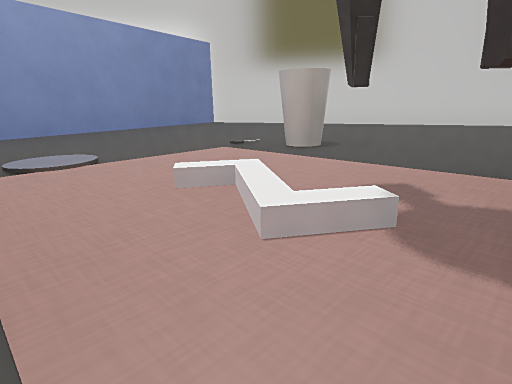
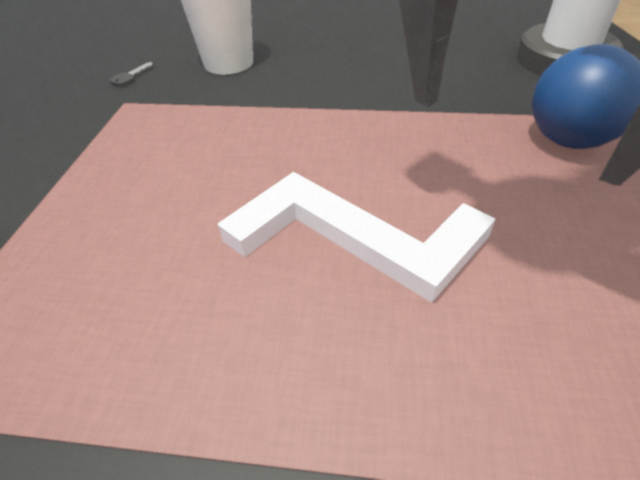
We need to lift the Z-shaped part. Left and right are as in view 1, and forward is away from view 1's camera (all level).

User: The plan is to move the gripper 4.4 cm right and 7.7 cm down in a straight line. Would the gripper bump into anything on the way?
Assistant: Yes
